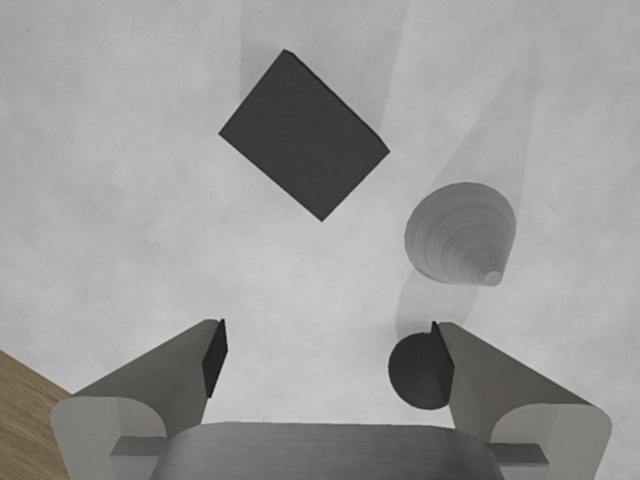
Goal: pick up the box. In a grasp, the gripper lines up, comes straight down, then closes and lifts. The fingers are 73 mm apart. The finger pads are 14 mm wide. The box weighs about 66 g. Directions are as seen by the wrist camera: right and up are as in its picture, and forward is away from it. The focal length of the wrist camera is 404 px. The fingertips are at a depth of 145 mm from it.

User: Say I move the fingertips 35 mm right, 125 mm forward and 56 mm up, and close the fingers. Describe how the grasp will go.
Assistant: A finger hits the box on the way in.

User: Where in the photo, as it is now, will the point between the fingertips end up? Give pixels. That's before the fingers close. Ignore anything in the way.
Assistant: [375, 208]

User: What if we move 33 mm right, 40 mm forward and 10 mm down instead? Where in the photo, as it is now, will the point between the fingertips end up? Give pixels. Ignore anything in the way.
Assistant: [398, 336]

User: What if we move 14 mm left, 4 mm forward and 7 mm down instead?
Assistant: [289, 352]
